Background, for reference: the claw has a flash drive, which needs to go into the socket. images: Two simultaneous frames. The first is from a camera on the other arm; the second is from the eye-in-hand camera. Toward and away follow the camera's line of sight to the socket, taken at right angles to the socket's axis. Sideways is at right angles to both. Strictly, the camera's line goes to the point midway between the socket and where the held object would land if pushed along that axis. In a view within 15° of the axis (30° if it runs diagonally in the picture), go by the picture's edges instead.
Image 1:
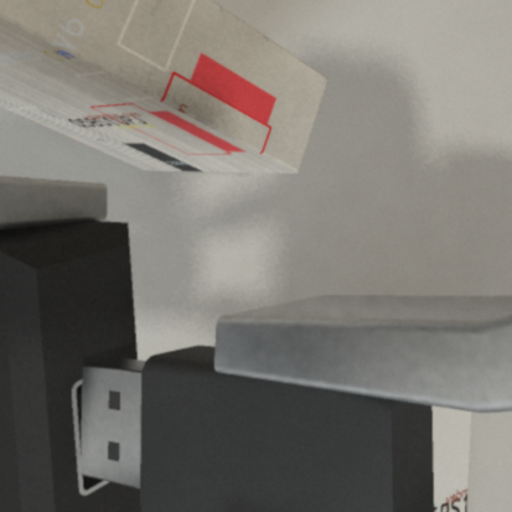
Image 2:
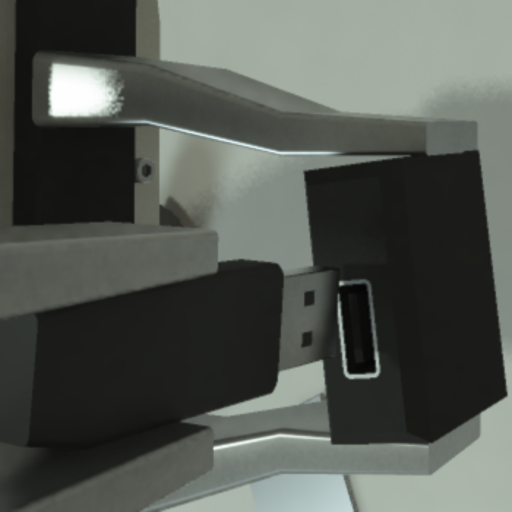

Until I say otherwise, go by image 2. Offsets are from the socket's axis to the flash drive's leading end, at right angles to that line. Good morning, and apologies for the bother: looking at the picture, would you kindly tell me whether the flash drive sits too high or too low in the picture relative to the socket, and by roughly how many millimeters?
Too high, by 3.8 mm
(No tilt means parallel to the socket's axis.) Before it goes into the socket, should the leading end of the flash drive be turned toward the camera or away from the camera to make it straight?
away
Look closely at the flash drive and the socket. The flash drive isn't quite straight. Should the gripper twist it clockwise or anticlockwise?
anticlockwise
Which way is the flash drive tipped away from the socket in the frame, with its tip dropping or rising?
dropping
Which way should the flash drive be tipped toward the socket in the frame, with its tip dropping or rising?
rising
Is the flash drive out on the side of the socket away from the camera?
Yes
